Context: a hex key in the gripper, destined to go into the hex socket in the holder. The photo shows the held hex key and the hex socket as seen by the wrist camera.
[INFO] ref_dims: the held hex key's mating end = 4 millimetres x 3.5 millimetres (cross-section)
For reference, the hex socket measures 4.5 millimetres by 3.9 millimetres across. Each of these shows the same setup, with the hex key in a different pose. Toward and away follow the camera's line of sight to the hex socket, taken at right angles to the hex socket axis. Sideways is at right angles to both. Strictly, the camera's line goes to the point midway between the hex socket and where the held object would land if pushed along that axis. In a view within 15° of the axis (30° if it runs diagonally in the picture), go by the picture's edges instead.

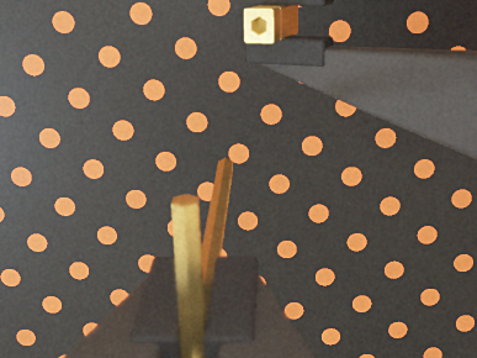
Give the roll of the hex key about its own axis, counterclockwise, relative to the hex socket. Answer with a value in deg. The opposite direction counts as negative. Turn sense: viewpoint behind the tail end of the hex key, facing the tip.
-1
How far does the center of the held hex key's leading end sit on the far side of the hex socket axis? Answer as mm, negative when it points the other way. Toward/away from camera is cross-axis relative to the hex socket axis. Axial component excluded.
+15.5
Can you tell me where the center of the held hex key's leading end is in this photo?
[225, 164]

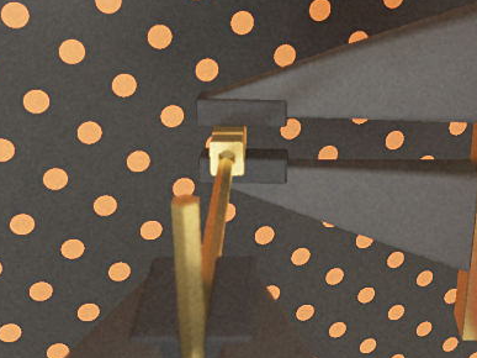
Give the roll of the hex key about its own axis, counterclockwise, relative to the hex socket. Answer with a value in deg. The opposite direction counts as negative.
0
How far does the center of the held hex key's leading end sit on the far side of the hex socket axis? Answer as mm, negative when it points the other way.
0.0
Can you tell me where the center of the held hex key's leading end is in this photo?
[225, 164]

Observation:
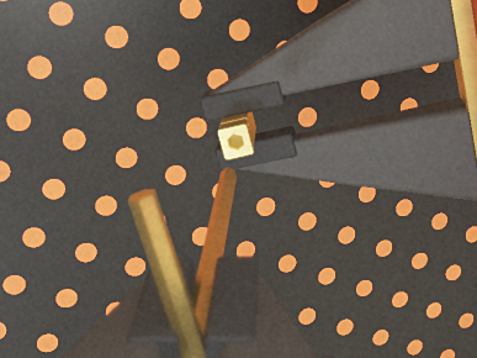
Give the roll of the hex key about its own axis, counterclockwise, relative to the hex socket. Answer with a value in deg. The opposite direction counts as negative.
0
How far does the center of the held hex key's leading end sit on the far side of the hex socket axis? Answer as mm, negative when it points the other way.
-0.1
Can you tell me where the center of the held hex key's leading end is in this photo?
[228, 174]

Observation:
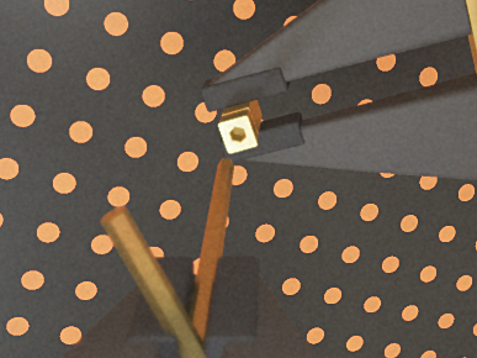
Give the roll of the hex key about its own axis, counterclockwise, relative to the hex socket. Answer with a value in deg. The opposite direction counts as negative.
+6
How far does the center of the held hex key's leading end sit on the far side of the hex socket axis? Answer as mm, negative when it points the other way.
+1.4
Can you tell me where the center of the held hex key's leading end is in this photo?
[226, 164]
